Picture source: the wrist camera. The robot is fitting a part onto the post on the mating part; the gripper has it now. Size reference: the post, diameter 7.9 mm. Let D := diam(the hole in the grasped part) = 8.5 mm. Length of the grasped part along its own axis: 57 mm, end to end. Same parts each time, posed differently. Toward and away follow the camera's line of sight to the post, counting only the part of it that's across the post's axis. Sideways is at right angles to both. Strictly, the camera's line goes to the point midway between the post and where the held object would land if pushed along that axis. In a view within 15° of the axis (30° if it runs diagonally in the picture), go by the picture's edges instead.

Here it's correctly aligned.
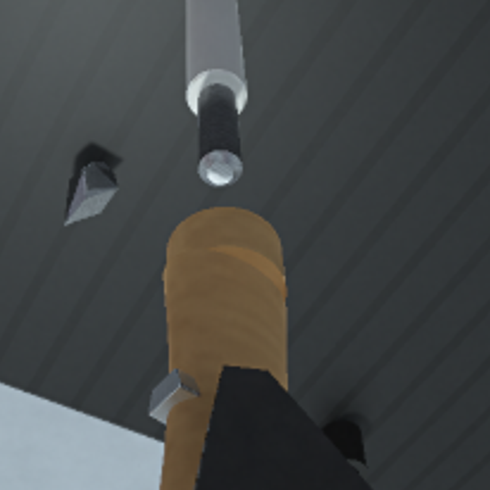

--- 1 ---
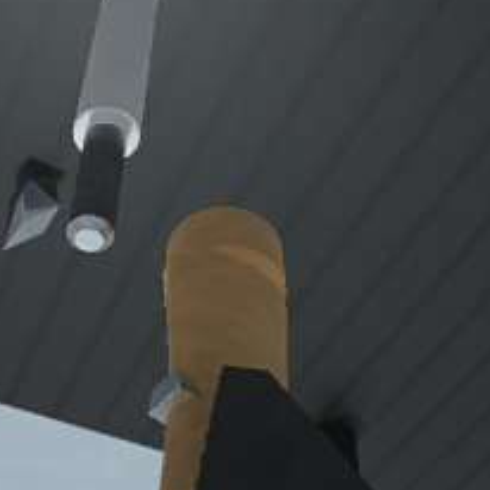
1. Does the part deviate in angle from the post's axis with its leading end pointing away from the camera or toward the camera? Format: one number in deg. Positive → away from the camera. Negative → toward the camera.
4

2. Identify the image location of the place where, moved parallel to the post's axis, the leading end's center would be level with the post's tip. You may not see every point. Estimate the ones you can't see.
(224, 249)

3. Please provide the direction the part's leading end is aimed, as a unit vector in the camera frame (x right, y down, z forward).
[0.00, -0.75, 0.66]

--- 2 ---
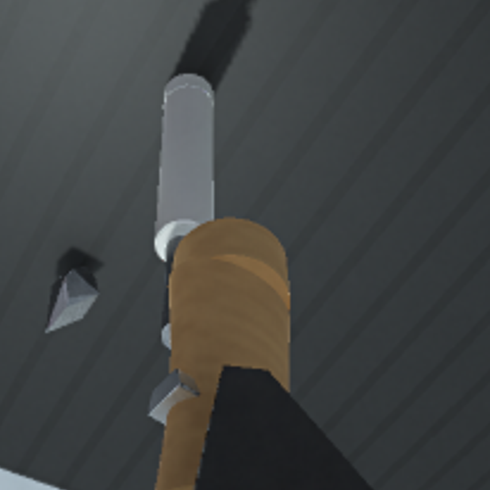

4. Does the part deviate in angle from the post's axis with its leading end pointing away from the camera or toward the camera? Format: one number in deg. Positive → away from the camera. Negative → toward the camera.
3

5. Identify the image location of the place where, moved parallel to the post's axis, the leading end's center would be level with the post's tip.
(228, 233)

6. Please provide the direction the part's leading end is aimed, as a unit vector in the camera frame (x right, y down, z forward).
[0.03, -0.72, 0.70]

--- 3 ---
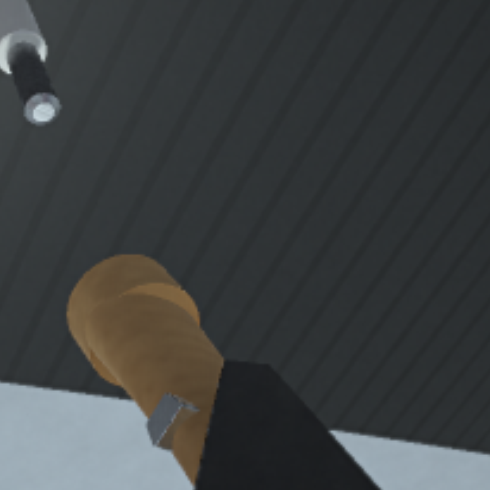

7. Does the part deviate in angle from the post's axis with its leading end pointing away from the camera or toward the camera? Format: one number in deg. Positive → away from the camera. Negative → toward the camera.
8

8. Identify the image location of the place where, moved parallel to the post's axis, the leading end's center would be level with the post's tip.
(43, 105)

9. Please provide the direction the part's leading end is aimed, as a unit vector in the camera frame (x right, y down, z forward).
[-0.42, -0.58, 0.70]

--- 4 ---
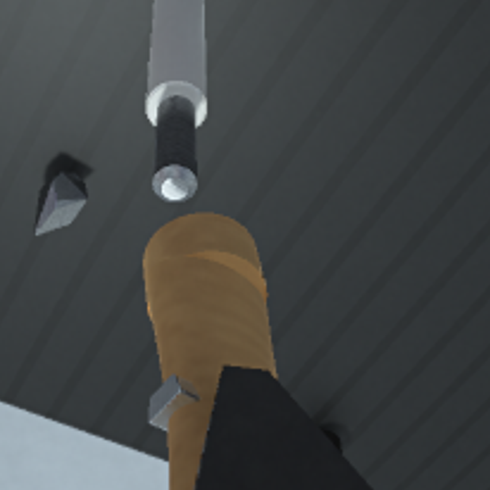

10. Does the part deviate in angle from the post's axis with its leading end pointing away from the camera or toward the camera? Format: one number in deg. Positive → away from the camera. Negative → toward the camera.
1

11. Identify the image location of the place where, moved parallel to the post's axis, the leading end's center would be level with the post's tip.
(199, 192)

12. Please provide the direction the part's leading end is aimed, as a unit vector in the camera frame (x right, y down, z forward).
[-0.09, -0.74, 0.67]

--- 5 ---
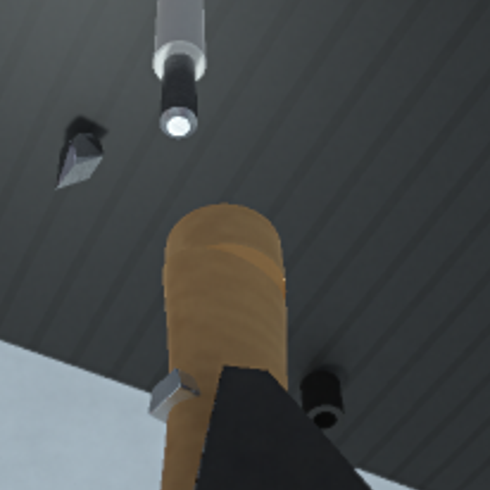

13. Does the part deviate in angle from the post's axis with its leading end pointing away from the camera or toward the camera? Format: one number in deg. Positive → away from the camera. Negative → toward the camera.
0

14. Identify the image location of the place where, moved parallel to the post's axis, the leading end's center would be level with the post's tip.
(215, 88)

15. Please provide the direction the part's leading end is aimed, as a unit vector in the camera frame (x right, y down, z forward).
[0.00, -0.76, 0.65]

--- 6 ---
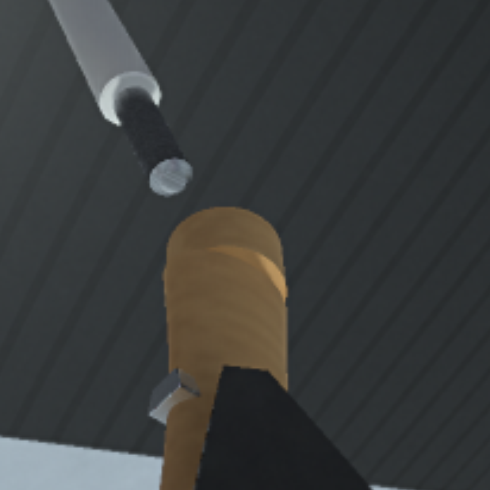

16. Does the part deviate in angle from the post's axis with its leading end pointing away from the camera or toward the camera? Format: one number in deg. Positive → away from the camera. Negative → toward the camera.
9

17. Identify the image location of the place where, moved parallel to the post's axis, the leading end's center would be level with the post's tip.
(186, 182)

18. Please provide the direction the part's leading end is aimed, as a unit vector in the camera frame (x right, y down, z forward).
[0.00, -0.75, 0.66]

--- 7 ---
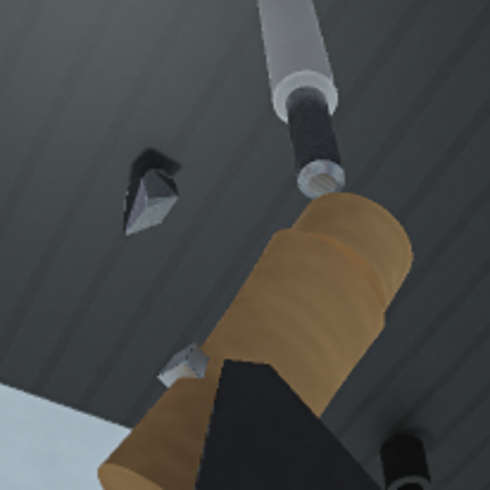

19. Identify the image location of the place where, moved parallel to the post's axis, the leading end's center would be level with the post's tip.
(345, 187)

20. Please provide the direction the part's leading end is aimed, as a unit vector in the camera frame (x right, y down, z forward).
[0.50, -0.73, 0.47]
